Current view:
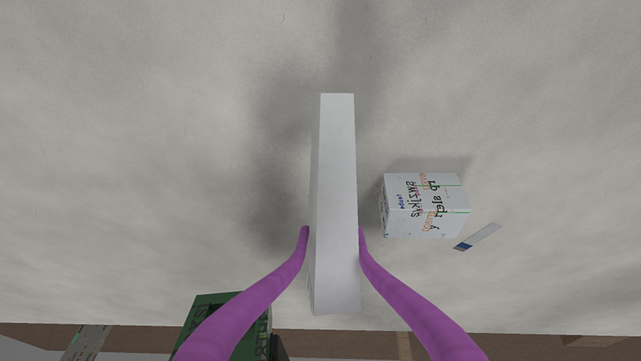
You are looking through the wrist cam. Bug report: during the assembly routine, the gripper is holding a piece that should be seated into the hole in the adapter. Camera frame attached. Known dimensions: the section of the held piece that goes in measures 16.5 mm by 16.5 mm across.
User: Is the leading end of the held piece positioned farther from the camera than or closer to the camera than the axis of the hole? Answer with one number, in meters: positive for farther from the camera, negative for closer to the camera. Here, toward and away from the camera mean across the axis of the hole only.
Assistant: 0.0039

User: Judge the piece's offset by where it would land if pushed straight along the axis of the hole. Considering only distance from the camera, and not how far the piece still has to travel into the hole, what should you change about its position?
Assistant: Move it closer to the camera

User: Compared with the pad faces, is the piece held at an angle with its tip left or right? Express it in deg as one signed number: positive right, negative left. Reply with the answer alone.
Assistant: 0

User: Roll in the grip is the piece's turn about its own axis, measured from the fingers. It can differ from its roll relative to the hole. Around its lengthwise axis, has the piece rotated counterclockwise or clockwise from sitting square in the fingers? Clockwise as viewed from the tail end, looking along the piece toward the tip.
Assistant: Counterclockwise

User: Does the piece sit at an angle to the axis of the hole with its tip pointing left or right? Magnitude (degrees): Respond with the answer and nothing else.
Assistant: 0 deg

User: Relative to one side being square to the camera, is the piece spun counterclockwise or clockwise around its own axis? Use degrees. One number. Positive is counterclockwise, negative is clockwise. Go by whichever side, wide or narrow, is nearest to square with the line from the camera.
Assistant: 10
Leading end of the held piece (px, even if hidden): [329, 297]
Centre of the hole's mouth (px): [229, 320]
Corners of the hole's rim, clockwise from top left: [209, 304], [258, 299], [253, 339], [194, 346]
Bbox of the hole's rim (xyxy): [194, 299, 258, 346]
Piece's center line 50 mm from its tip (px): [330, 178]
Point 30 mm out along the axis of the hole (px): [219, 249]
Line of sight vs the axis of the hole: 47 deg
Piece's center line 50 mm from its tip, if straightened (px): [330, 178]
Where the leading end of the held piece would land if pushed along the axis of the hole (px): [329, 299]
